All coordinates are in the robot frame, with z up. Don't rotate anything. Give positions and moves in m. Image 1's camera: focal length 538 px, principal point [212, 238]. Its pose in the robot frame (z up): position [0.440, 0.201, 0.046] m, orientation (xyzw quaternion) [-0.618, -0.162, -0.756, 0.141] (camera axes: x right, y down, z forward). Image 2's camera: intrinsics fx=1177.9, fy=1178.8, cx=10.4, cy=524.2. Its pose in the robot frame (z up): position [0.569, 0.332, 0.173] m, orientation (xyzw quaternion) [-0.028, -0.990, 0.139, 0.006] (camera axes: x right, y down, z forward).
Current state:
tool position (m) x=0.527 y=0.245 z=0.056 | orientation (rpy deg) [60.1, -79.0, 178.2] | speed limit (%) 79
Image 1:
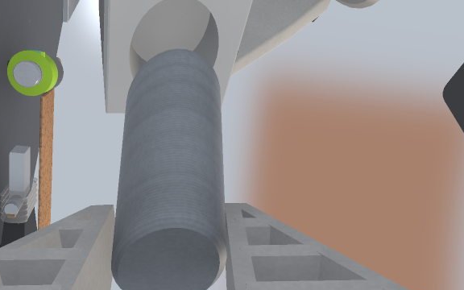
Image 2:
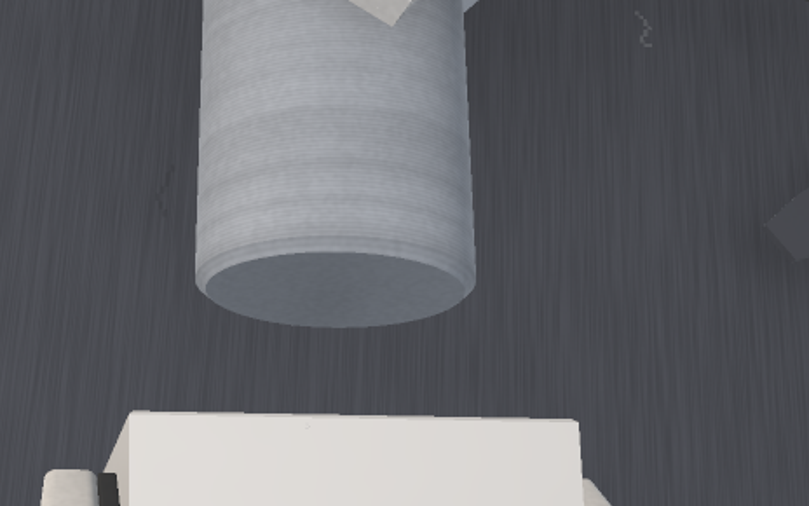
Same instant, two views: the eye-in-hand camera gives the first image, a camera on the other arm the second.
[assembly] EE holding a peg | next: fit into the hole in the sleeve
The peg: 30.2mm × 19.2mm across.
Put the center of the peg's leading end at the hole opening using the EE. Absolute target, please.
x=0.532 y=0.263 z=0.057
